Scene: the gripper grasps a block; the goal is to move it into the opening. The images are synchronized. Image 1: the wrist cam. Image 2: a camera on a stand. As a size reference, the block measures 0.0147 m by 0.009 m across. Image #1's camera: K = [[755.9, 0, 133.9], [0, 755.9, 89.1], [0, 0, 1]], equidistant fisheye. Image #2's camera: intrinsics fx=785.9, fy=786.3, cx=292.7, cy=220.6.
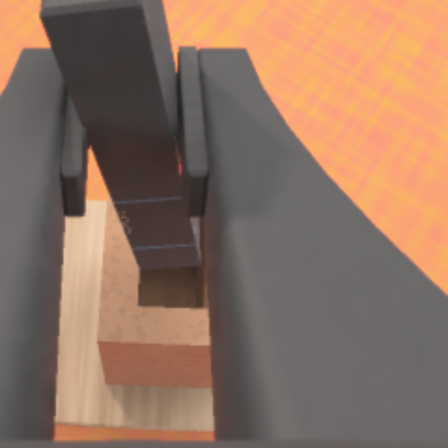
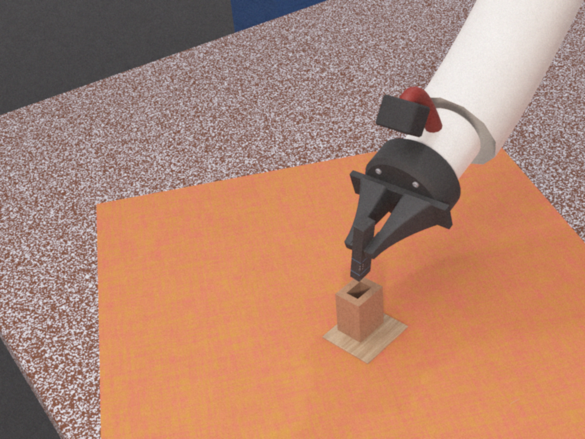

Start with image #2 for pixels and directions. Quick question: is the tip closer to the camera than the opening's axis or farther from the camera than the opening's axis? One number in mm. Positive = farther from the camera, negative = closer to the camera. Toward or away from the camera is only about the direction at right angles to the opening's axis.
0
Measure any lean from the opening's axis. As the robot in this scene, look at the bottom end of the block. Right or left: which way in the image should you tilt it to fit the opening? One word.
right
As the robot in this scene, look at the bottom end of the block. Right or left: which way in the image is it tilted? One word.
left
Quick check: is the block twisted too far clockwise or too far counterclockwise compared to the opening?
counterclockwise
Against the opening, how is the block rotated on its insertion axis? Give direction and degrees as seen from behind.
Anticlockwise 3°
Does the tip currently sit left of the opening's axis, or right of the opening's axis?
right
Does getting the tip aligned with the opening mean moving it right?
no
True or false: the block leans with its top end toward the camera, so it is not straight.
True
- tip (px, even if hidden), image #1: x=169, y=224
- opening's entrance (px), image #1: x=174, y=259
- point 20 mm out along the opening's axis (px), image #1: x=180, y=212
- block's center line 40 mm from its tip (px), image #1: x=123, y=59
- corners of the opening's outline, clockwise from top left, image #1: x=142, y=211, x=208, y=213, x=208, y=308, x=137, y=306
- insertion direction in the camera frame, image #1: [0.00, 0.54, 0.84]
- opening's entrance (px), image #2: x=358, y=290
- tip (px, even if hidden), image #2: x=360, y=274
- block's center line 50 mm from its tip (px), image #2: x=364, y=229
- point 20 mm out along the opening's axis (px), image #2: x=358, y=270
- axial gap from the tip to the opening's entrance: 17 mm
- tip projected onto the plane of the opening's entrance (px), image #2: x=360, y=290
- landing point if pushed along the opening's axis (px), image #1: x=165, y=262
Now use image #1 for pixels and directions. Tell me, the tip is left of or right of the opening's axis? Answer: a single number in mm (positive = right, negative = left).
-1
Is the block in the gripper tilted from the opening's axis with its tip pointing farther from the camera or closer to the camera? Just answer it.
closer
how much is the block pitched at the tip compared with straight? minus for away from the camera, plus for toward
+2°
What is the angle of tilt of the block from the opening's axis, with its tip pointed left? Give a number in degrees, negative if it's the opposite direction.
-10
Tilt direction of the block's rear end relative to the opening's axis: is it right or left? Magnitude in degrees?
left, 10°
